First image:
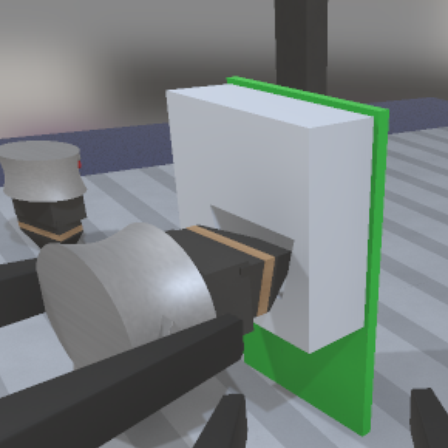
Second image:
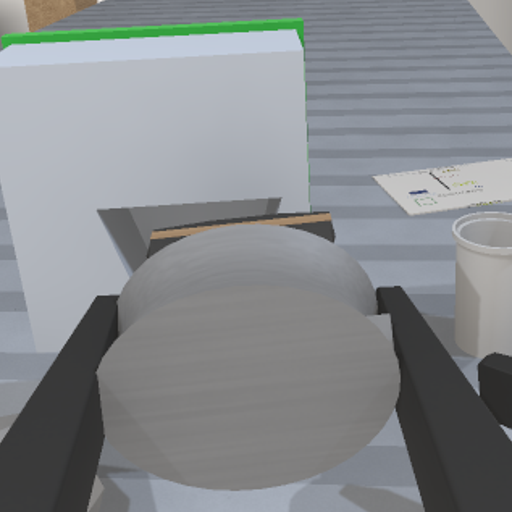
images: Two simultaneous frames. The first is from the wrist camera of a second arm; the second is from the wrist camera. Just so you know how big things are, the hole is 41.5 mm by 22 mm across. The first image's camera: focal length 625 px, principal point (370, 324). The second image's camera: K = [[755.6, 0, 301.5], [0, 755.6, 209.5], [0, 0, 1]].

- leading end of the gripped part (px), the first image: (275, 256)
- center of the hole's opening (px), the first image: (251, 253)
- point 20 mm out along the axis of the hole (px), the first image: (197, 271)
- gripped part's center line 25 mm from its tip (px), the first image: (206, 280)
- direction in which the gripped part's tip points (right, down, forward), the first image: [0.67, -0.34, 0.66]
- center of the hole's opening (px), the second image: (194, 247)
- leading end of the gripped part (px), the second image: (246, 232)
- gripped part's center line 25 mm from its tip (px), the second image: (246, 285)
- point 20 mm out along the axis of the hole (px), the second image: (188, 290)
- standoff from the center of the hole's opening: 0.2 mm
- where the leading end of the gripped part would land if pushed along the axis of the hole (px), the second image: (246, 232)
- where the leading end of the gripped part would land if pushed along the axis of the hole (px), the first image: (275, 256)
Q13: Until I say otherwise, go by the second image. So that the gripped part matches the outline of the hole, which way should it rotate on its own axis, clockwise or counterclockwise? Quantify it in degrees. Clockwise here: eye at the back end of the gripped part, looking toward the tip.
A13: 2° clockwise
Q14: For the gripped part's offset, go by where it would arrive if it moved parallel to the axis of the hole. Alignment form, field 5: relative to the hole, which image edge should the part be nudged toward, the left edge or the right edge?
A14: Left edge
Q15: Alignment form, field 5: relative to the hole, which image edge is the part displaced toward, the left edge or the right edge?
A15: Right edge
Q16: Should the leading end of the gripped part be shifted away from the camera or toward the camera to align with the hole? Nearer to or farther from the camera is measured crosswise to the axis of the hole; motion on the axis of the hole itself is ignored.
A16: away
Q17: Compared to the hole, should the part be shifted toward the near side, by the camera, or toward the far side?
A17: Toward the far side, 4.6 mm.
